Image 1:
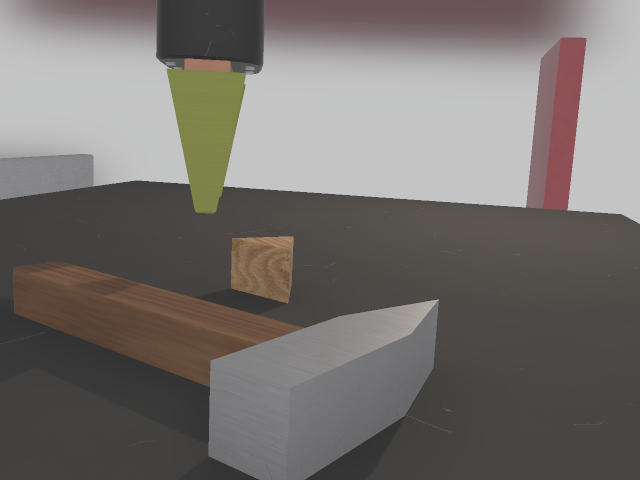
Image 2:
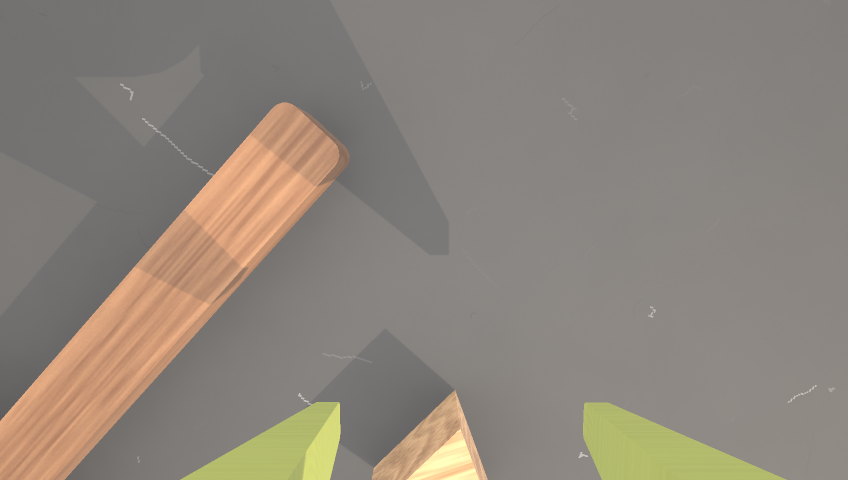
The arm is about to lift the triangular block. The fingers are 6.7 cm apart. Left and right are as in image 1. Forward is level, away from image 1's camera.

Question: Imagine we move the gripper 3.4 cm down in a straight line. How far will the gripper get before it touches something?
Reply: All the way
